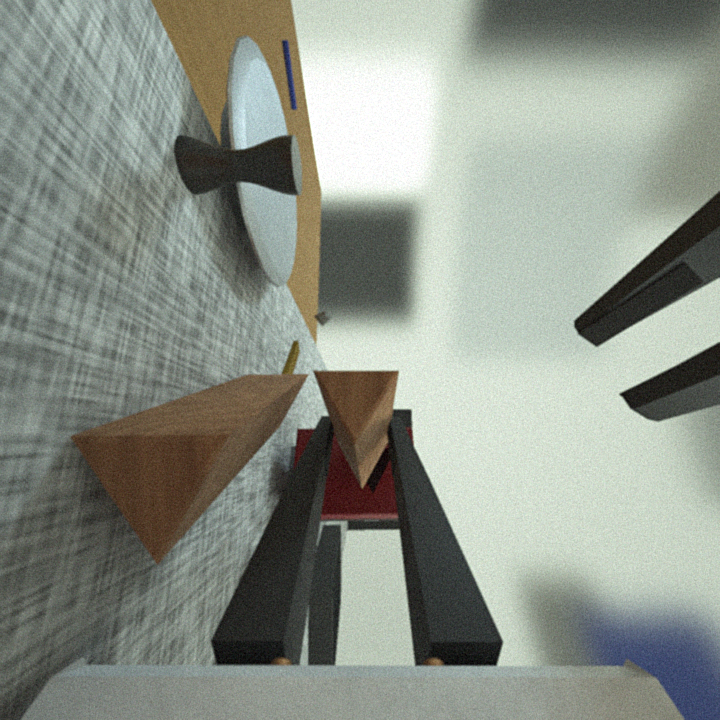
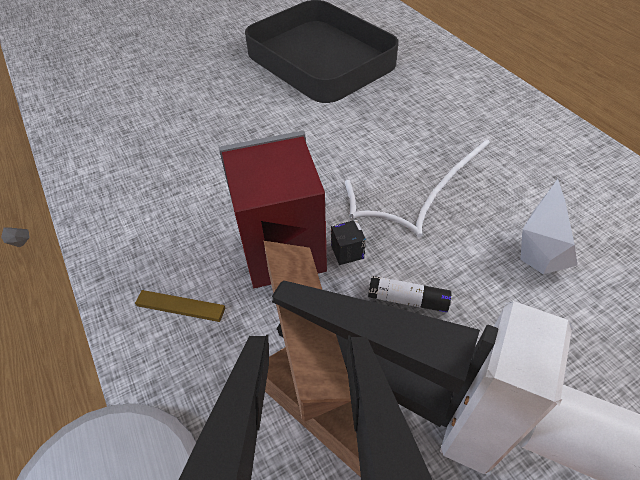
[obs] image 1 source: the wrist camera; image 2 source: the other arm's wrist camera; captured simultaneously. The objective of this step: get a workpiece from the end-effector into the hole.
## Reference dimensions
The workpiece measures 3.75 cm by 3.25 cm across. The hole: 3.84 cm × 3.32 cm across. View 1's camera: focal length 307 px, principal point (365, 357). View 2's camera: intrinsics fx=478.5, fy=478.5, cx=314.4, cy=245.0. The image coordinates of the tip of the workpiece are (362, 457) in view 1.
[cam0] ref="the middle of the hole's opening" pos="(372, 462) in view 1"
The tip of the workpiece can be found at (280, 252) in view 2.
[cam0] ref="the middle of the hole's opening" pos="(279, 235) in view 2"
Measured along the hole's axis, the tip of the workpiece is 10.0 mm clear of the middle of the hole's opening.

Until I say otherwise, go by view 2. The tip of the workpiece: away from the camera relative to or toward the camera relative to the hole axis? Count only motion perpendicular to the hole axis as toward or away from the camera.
Away
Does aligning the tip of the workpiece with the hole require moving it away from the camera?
No
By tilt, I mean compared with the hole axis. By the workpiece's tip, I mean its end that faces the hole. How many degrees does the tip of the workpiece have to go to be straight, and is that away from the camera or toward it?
2°, away from the camera
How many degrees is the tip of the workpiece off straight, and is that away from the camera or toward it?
2°, toward the camera
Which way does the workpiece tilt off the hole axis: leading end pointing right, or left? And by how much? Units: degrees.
1° right
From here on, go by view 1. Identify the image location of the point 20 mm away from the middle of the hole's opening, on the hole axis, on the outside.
(373, 457)
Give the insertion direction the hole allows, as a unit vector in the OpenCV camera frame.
[-0.01, 0.50, 0.87]
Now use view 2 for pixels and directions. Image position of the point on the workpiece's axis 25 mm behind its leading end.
(287, 280)
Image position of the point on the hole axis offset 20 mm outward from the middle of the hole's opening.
(285, 256)
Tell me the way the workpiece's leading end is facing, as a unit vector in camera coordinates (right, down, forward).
[-0.24, -0.77, 0.59]
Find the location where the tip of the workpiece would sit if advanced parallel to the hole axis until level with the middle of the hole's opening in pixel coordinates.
(277, 242)
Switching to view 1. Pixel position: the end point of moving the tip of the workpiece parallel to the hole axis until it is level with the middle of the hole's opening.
(362, 460)
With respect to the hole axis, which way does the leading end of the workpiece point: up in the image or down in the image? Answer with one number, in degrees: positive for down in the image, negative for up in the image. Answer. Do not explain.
+1
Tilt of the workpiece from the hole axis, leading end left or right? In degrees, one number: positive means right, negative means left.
+2
